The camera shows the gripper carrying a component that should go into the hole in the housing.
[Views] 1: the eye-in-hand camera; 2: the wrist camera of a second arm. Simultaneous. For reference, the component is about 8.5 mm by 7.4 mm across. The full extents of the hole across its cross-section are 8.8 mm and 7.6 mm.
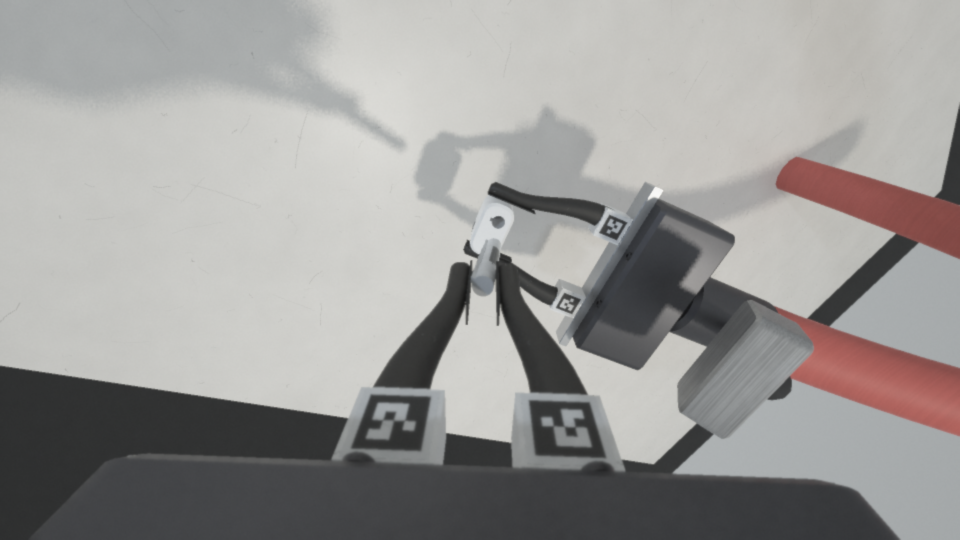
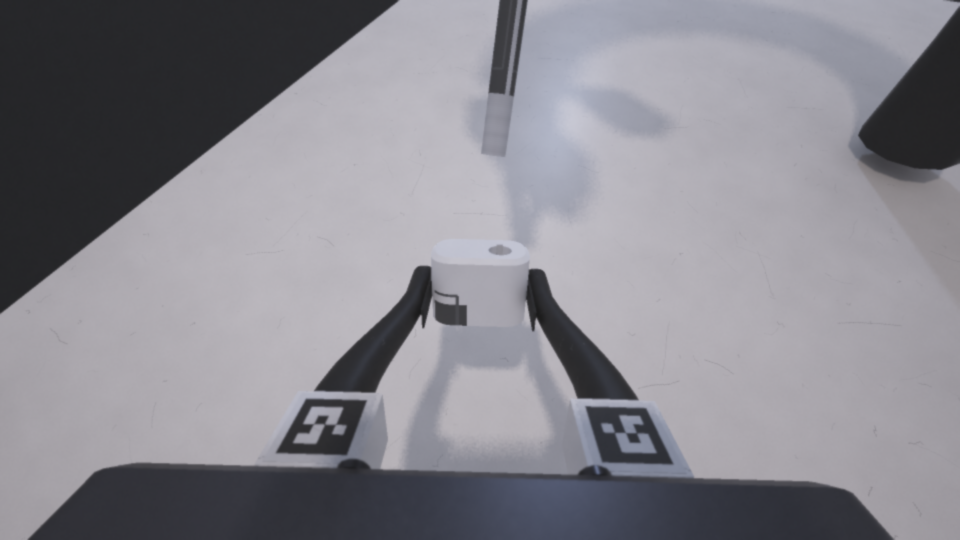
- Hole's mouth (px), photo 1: (498, 222)
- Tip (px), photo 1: (493, 245)
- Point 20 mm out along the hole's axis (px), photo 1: (499, 234)
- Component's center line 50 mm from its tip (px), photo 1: (485, 276)
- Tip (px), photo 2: (493, 155)
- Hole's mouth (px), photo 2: (500, 250)
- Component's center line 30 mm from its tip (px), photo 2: (508, 39)
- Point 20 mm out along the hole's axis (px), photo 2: (503, 189)
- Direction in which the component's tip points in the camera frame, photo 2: [-0.12, 0.94, 0.33]
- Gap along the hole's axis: 29.8 mm
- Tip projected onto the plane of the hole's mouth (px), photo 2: (489, 248)
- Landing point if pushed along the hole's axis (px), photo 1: (493, 226)
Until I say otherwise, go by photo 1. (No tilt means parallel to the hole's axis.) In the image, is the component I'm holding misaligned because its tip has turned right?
Yes
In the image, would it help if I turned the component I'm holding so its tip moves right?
No
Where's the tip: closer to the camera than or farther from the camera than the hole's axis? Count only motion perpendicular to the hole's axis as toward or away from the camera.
Farther
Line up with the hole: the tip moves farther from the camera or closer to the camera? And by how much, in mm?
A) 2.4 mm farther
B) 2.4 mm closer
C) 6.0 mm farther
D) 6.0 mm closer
B
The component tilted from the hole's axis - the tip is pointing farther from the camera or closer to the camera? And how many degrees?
Farther, 8.0 degrees
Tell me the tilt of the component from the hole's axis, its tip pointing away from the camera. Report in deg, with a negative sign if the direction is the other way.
8.0
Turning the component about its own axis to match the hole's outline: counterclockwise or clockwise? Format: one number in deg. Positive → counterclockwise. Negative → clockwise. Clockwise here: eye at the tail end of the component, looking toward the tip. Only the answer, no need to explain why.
6.0
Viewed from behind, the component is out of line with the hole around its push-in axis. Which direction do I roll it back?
Counterclockwise
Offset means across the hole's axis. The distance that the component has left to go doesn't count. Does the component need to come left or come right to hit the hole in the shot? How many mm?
Right, 2.9 mm
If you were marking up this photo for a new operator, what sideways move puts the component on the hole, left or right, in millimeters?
Right, 2.9 mm
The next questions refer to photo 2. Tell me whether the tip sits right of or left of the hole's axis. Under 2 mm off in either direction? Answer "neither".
Left
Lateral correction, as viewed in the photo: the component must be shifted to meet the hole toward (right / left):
Right
